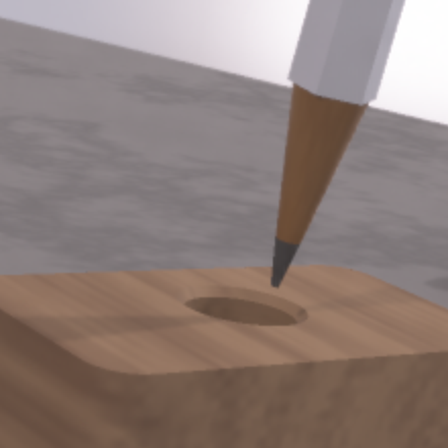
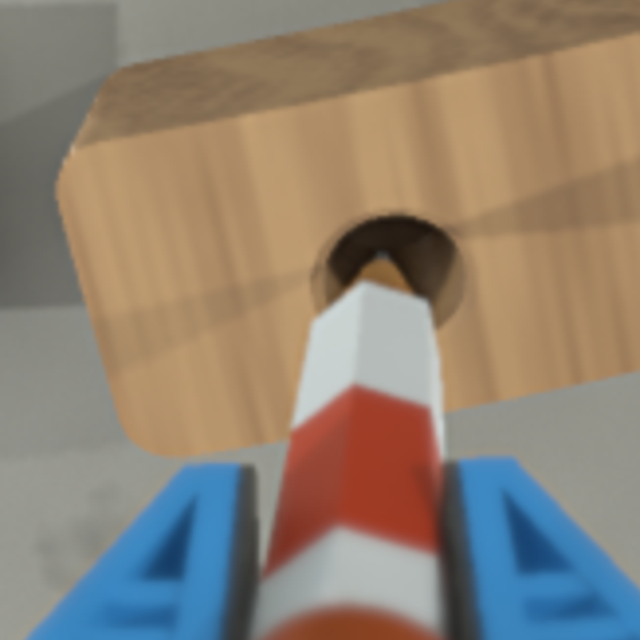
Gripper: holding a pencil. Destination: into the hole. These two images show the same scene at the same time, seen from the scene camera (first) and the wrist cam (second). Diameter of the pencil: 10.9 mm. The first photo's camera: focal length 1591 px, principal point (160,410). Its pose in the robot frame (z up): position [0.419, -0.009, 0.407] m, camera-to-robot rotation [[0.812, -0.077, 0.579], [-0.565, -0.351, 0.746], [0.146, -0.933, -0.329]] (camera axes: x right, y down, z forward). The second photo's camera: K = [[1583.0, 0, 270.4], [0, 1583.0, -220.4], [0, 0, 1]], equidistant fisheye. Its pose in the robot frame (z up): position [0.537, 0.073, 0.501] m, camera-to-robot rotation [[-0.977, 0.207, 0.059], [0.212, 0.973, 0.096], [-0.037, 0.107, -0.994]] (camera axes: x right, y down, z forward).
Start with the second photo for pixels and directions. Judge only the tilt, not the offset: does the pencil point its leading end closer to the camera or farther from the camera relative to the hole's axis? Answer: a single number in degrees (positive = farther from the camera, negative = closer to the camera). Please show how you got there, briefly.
Leading end at (381,257)
50 mm back along its center line: (368,465)
If it were straight, that would be at (402,545)
The difference has a component of 78.3 px closer to the camera
At about 12.3 px/mm, that's 78.3 / 12.3 = 6.4 mm
Its rear end leans asin(6.4 / 50) = 7° that way, so its leading end points farther from the camera
Answer: 7

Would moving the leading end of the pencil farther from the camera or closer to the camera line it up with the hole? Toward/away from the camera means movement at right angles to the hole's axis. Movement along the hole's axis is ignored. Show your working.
The second photo: leading end at (381,257), hole at (395,285)
The first photo: leading end at (274,285), hole at (242,304)
Let g be the gap along the axis, d the offset away from the second photo's camera, and s the offset to the right in the second photo
s ≈ -1.1 mm
In the second photo it looks -2.8 mm out along the axis: 0.41 g + 0.91 d + 0.01 s = -2.8
In the first photo it looks 3.0 mm out along the axis: 0.97 g + 0.22 d - 0.14 s = 3.0
Solving: g = 4.0 mm, d = -4.9 mm
Answer: Farther

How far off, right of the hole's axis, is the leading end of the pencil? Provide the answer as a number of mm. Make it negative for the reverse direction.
-1.1

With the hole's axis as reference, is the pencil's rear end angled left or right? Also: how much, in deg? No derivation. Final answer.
2 degrees left
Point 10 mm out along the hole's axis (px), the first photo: (255,227)
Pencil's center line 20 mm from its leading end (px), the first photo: (320,130)
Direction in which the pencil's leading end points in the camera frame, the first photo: [-0.24, 0.88, 0.41]
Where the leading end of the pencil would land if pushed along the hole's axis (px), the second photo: (380,242)
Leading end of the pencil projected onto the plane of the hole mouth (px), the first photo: (269,316)

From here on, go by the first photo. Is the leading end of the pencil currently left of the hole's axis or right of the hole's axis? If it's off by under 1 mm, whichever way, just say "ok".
Right

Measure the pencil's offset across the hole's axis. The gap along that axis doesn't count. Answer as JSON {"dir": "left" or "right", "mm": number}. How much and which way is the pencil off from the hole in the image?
{"dir": "right", "mm": 3.6}
